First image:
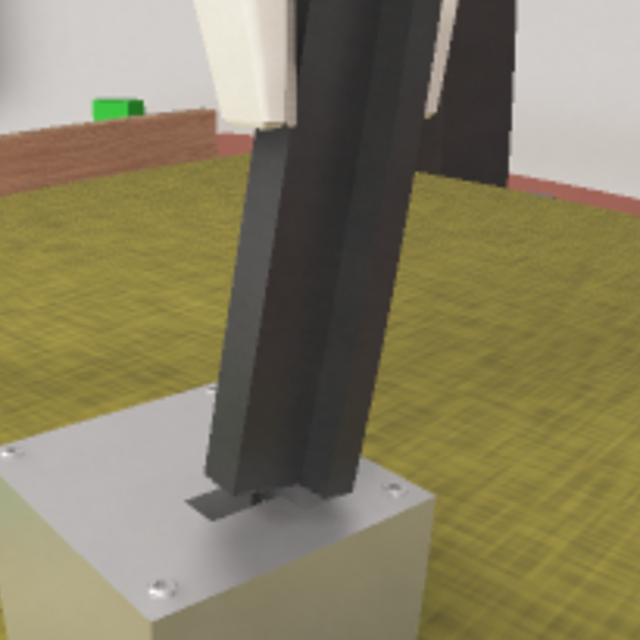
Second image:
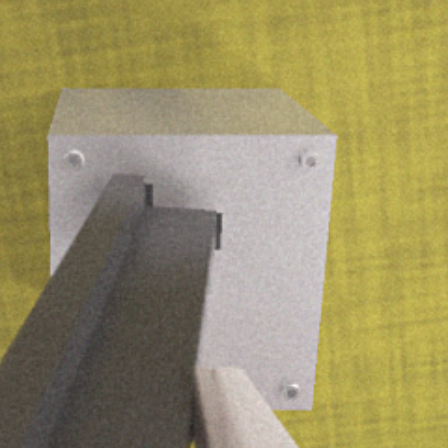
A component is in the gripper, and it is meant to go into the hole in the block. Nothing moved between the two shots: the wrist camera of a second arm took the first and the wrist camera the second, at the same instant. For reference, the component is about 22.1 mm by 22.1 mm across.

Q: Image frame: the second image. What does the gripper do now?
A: Swing the component's back end 10.6° to the right and 2.4° away from the viewer, pivoting on its tip. Shift the component 1.0 mm to the right and 3.4 mm away from the viewer. Then push it straight in.
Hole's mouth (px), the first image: [248, 492]
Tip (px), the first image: [266, 482]
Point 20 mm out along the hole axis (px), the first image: [248, 392]
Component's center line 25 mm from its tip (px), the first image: [289, 348]
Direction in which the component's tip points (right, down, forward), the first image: [-0.14, 0.93, 0.35]
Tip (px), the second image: [164, 223]
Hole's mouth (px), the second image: [170, 231]
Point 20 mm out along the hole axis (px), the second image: [179, 270]
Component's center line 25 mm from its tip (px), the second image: [149, 273]
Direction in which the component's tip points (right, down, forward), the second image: [0.19, -0.27, 0.95]
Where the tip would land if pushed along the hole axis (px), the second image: [163, 218]
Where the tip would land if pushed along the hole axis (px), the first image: [266, 496]
